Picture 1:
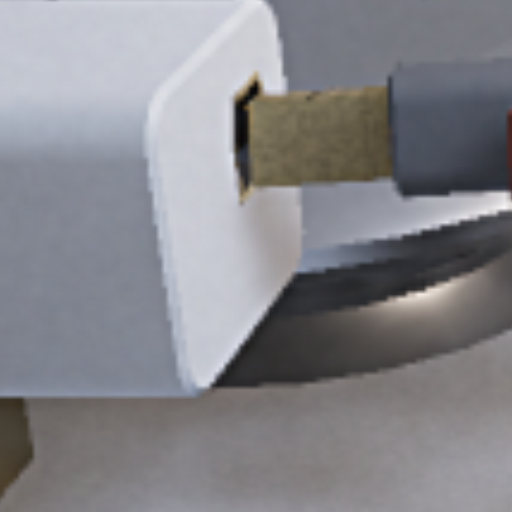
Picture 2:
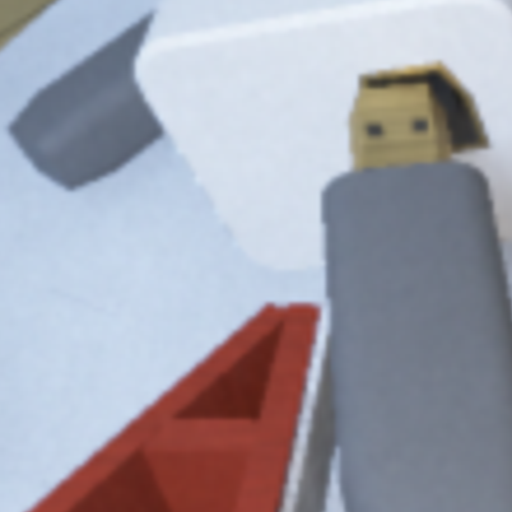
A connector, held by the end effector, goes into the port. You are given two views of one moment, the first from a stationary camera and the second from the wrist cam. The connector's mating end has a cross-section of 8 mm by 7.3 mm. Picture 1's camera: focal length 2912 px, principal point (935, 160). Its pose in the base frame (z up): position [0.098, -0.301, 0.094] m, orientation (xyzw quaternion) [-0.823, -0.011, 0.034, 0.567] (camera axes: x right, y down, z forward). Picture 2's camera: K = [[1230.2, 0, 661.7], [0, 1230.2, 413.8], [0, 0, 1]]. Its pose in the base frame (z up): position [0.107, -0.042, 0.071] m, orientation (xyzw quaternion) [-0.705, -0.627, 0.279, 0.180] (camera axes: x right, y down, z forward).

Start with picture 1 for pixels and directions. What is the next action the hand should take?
Swing the connector's rear end 3° toward the bottom of the picture and 11° to the near side, pivoting on its tip. Twist it 13° counterclockwise, as seen from its rear end. Move the connector 0.5 mm toward the top of the picture and 1.7 mm to the far side. Then push it straight in.
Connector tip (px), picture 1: (255, 139)
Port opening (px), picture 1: (251, 134)
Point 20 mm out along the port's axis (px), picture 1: (478, 132)
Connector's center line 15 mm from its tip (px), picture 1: (431, 128)
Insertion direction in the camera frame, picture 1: [-0.99, 0.01, 0.10]
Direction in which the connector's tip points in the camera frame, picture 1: [-0.99, 0.07, -0.08]
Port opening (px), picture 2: (418, 113)
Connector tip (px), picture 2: (397, 121)
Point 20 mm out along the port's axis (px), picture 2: (391, 285)
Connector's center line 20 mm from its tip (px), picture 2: (418, 287)
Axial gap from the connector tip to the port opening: 0.9 mm
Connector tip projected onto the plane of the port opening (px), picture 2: (398, 115)
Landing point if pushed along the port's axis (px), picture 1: (245, 140)
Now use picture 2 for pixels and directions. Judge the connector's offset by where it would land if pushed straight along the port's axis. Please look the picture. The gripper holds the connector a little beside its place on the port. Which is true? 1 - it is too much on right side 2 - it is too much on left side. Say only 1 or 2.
2
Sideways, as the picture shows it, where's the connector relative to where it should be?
Too far left
